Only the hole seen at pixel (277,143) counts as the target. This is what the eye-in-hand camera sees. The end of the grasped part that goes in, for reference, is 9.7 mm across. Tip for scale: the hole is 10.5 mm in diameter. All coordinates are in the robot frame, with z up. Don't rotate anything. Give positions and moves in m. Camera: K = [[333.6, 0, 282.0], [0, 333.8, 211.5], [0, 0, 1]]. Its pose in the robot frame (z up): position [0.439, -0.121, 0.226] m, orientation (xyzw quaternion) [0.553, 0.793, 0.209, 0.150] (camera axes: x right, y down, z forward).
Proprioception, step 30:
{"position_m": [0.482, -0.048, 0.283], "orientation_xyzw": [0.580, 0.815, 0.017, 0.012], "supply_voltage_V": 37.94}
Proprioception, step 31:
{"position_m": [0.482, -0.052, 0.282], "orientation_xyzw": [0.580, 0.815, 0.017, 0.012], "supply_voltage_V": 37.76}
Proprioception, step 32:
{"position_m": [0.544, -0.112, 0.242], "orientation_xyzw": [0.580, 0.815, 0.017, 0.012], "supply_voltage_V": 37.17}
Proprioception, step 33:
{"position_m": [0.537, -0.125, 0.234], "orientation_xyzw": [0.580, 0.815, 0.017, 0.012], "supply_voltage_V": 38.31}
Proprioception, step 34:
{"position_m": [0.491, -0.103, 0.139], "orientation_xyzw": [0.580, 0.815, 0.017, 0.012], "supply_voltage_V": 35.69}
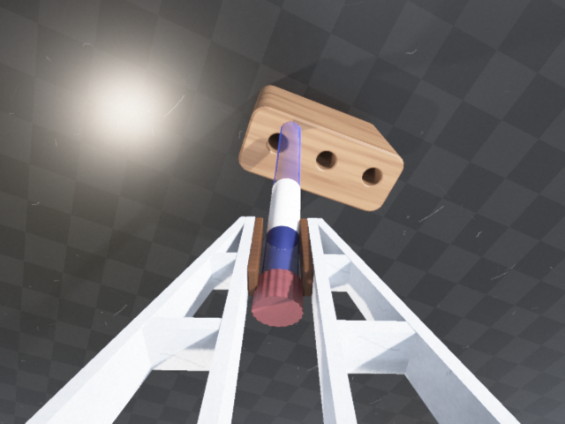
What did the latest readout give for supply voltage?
35.69 V

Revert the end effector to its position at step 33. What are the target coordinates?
[0.537, -0.125, 0.234]

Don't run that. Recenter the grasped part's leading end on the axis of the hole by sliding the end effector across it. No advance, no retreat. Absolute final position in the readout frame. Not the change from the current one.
[0.502, -0.106, 0.139]
